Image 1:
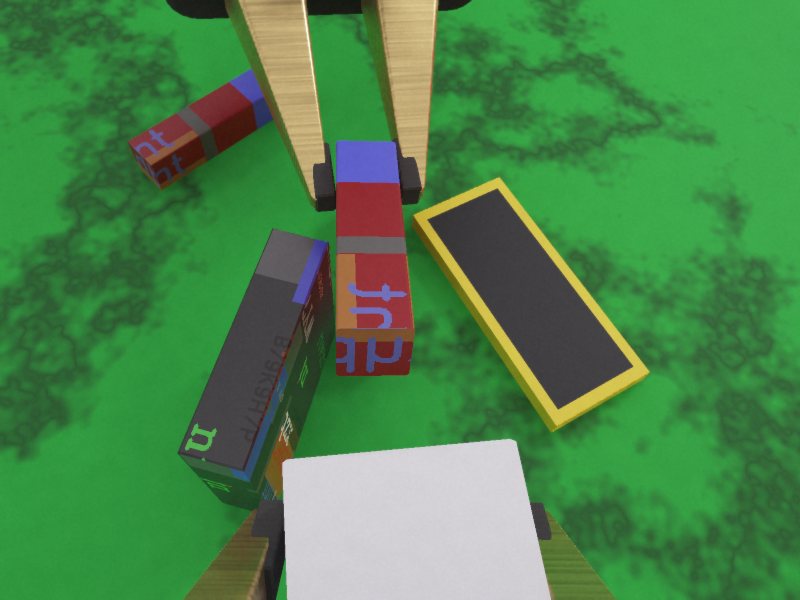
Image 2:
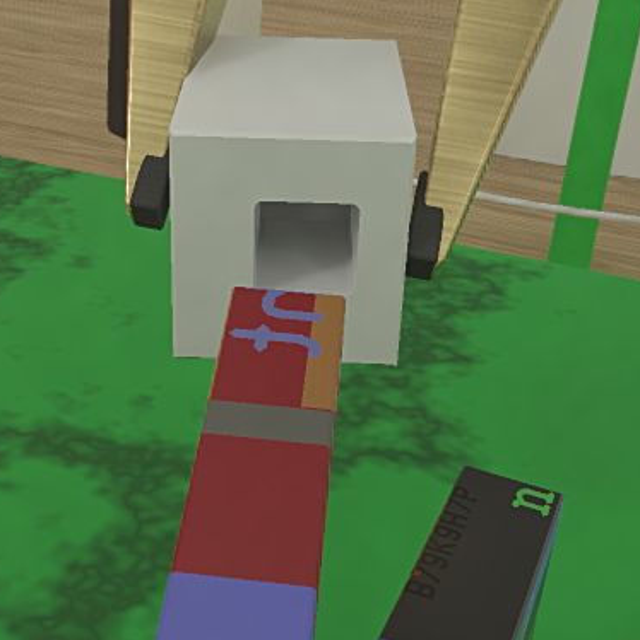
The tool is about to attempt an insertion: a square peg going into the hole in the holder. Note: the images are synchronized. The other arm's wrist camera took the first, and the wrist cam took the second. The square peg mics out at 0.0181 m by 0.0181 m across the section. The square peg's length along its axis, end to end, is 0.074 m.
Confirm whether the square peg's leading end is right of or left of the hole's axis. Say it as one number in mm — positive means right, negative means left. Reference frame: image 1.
2.8
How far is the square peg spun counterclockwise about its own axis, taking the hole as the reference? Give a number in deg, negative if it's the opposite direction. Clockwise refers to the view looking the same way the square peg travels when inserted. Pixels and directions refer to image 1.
-1
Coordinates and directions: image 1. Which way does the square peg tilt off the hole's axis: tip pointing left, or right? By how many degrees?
Left, 3°
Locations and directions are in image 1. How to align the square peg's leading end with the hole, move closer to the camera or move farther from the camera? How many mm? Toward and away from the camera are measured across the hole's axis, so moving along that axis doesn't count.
Closer, 0.1 mm
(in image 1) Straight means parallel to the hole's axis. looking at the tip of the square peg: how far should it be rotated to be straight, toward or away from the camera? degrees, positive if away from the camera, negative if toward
+12°
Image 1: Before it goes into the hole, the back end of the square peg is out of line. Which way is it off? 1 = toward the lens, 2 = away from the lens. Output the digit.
2
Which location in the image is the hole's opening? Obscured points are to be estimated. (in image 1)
(376, 483)
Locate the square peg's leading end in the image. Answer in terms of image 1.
(374, 353)
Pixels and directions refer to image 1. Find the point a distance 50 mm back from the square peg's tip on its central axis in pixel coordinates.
(367, 216)
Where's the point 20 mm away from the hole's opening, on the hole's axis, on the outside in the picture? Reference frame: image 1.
(367, 396)
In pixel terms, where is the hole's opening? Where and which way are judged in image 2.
(305, 249)
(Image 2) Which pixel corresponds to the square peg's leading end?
(287, 333)
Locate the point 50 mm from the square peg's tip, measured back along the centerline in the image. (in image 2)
(246, 595)
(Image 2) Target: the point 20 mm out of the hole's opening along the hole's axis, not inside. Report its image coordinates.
(304, 302)
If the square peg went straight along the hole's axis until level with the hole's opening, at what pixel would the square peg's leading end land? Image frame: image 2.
(290, 248)
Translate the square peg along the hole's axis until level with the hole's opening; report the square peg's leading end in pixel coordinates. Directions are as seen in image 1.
(389, 481)
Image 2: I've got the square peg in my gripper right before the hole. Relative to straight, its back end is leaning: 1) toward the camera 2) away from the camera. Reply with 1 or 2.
2
